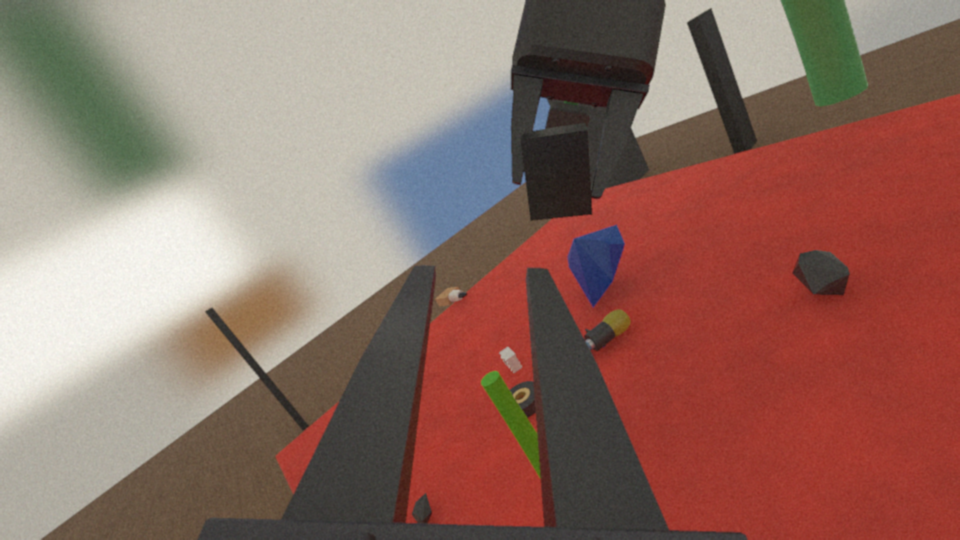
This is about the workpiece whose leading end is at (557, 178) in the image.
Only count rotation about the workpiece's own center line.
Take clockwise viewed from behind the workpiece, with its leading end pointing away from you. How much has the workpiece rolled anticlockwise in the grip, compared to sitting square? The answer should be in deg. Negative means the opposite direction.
-17
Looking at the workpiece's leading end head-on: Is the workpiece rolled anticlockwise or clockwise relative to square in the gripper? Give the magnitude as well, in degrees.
17° anticlockwise
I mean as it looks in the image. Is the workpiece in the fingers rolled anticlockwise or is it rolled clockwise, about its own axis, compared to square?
anticlockwise
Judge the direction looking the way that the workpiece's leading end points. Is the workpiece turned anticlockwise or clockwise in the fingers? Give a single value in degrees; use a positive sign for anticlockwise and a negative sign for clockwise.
-17
